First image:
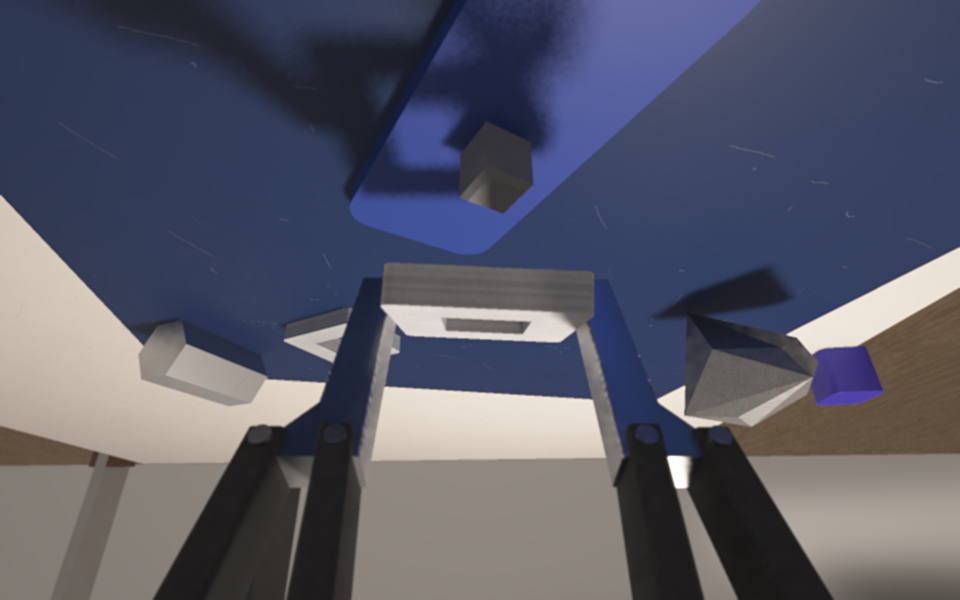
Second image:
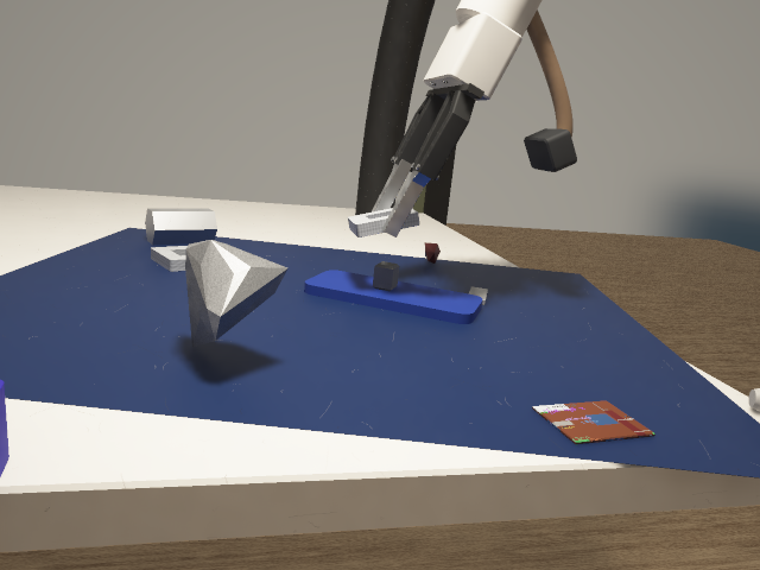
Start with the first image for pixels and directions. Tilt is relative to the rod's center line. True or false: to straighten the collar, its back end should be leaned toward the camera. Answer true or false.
true

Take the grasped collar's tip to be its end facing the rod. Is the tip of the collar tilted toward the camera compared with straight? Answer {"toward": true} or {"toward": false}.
{"toward": true}

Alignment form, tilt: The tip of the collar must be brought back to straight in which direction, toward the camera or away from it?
The tip must be brought back 15° away from the camera.

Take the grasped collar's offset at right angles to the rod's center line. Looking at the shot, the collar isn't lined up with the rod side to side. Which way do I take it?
Right

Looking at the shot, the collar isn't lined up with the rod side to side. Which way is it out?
Left

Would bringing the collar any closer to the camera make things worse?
No

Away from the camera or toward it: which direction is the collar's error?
Away from the camera.

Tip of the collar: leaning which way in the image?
Right

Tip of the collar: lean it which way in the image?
Left

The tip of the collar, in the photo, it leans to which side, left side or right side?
right
